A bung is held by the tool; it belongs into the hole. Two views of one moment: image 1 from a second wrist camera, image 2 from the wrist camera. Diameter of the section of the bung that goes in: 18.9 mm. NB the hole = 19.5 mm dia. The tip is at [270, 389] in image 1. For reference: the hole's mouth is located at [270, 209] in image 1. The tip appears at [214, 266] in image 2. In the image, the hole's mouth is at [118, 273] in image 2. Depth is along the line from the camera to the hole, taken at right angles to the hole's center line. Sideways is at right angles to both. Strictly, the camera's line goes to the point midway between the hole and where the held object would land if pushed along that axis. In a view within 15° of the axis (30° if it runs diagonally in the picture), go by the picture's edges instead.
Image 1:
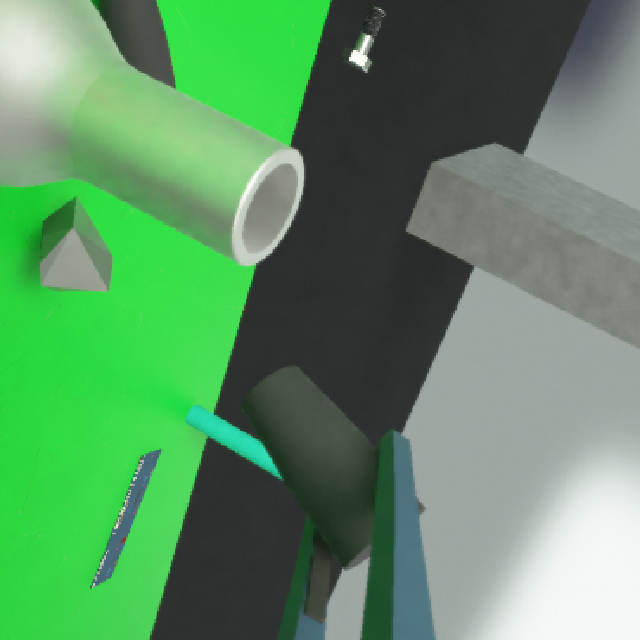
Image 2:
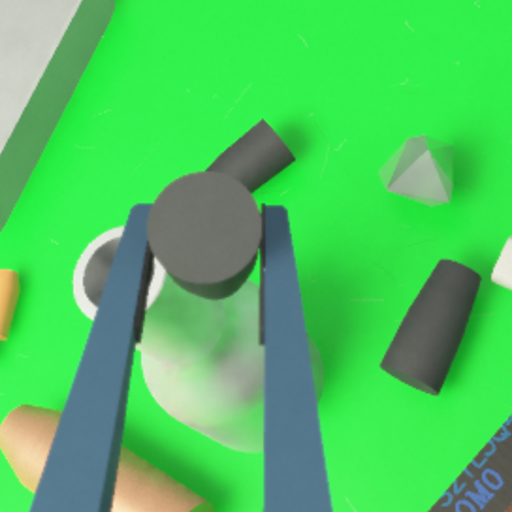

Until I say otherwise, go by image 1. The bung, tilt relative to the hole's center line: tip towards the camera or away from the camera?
away

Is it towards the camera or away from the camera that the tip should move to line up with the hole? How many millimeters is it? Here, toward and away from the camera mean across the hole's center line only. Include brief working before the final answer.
Image 1: tip at [270, 389], hole at [270, 209]
Image 2: tip at [214, 266], hole at [118, 273]
Let g be the gap along the axis, d the offset away from image 1's camera, and s the offset downward in image 1
s ≈ 32.3 mm
In image 1 it looks 15.4 mm out along the axis: 0.91 g + 0.41 d - 0.04 s = 15.4
In image 2 it looks -13.7 mm across the axis (down is positive): -0.96 d - 0.28 s = -13.7
Solving: g = 16.2 mm, d = 4.8 mm
Final answer: 4.8 mm towards

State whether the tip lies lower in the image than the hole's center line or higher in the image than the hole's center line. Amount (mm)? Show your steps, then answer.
Tip at [270, 389], hole at [270, 209]
Gap along the axis ≈ 16.2 mm
Pushed straight in, it lands at [206, 352]
Its miss has a component of 156.5 px down in the image
Scale that way ≈ 4.85 px/mm
Offset = 156.5 / 4.85 = 32.3 mm
Final answer: 32.3 mm lower
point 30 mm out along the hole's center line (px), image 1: [398, 275]
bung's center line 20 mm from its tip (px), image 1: [327, 463]
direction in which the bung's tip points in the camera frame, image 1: [-0.61, -0.77, 0.21]
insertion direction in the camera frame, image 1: [-0.86, -0.48, 0.19]
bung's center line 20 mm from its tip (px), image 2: [210, 248]
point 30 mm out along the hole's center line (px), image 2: [56, 224]
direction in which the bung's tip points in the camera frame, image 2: [0.02, 0.28, 0.96]
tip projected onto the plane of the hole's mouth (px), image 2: [240, 291]

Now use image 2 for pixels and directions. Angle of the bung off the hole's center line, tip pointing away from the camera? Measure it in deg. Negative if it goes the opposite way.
21

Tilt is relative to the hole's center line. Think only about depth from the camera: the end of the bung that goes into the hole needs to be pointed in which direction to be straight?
Toward the camera
